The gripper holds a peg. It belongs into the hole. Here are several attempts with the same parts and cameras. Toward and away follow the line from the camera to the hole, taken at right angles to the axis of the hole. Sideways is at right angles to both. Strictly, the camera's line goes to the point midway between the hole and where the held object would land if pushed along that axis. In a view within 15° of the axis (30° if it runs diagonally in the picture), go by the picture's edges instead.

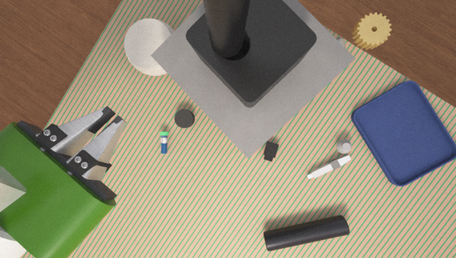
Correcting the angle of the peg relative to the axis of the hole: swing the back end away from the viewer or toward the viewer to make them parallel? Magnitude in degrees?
0.3° toward
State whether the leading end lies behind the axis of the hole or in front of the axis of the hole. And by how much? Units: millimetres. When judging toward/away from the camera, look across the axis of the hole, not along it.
1.7 mm behind
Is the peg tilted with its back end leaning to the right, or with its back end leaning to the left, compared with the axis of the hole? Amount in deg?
5.6° right
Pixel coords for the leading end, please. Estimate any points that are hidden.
(226, 42)
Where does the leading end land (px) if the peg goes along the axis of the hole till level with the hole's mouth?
(226, 43)
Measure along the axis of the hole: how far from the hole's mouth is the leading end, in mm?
Hard to tell from this far: probably 0 to 14 mm. A closer look would help.

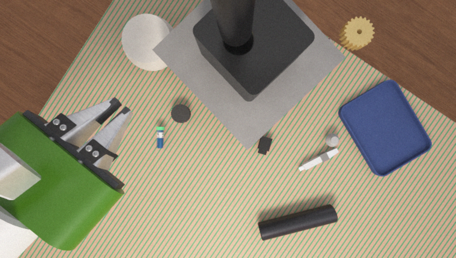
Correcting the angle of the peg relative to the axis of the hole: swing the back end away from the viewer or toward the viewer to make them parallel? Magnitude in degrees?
4.3° away
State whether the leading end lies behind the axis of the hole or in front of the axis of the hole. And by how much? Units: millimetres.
1.5 mm behind
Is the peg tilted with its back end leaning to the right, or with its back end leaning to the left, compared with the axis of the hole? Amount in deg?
2.9° left
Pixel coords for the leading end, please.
(235, 30)
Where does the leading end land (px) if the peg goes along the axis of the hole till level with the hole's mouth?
(235, 37)
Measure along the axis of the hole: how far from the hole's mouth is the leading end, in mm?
Hard to tell from this far: probably 1 to 29 mm. A closer look would help.

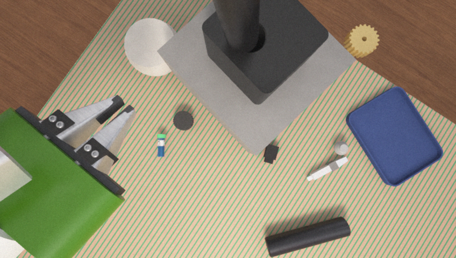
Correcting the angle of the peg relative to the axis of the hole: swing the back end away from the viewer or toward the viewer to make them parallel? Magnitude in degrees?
6.0° away
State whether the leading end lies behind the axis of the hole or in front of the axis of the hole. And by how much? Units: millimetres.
6.9 mm in front
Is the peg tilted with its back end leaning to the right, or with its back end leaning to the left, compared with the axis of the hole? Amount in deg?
6.1° left
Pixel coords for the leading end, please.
(242, 37)
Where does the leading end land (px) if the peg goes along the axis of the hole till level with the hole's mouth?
(241, 41)
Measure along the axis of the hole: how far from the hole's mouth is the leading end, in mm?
7.9 mm

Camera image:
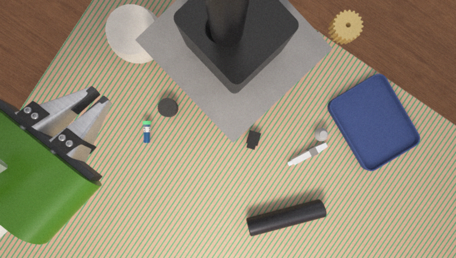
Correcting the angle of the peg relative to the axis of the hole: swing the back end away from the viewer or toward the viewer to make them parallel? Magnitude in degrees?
3.6° away
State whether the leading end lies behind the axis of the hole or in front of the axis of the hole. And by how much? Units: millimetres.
9.4 mm in front
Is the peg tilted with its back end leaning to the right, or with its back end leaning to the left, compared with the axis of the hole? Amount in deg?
0.3° left
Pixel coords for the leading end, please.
(227, 31)
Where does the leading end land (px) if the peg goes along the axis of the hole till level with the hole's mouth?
(227, 36)
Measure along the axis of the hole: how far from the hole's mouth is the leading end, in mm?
11.4 mm

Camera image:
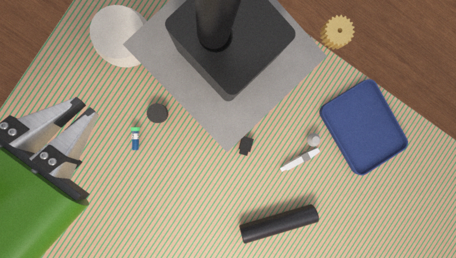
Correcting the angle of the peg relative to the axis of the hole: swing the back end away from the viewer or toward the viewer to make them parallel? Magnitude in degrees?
2.0° away
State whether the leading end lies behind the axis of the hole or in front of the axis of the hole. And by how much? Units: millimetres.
1.3 mm behind
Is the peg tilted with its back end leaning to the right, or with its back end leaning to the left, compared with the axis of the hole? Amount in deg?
3.1° right
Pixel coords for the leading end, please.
(213, 33)
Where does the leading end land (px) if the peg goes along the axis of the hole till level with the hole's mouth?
(213, 33)
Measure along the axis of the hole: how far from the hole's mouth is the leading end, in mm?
Hard to tell from this far: probably 0 to 11 mm. A closer look would help.

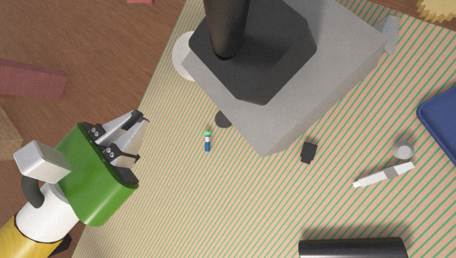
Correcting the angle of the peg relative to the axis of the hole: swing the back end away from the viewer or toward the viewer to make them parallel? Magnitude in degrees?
22.8° away
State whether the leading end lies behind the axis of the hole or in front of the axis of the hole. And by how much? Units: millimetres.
5.9 mm in front
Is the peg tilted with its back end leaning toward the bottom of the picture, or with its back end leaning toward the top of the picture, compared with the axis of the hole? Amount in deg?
17.9° up
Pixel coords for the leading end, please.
(226, 42)
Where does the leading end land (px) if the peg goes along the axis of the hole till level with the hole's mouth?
(231, 45)
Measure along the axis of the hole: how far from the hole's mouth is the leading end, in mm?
9.5 mm

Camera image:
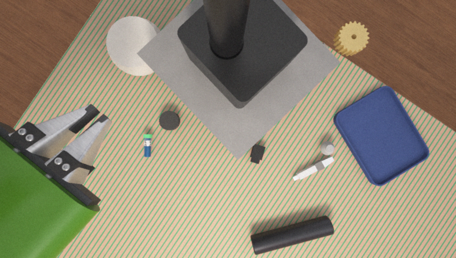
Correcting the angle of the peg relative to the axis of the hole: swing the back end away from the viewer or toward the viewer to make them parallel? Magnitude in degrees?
0.0°
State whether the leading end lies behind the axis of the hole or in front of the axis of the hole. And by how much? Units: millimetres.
0.0 mm
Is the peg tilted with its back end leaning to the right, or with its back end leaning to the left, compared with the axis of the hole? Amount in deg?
0.0°
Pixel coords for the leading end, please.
(226, 42)
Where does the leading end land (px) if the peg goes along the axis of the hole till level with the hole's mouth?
(226, 42)
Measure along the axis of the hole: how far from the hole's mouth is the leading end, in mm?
Hard to tell from this far: probably 0 to 11 mm. A closer look would help.
